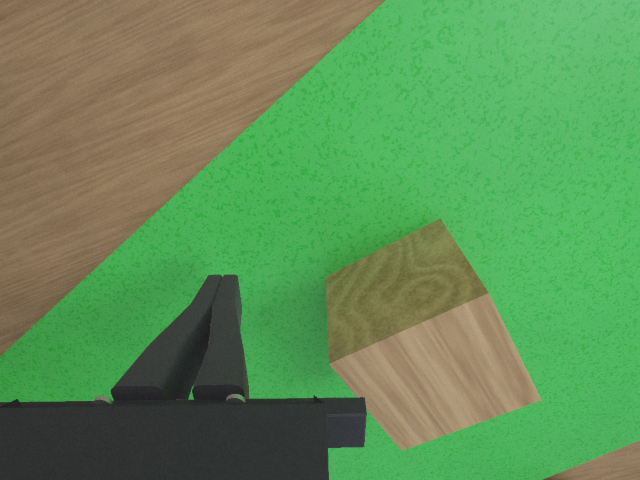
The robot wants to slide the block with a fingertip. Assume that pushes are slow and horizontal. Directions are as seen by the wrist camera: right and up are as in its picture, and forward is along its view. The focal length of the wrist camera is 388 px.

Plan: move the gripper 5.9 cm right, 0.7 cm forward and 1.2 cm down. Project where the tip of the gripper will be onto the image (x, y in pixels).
(364, 318)

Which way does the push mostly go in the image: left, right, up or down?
right

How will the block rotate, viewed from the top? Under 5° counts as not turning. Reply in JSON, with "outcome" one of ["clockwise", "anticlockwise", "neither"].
{"outcome": "neither"}
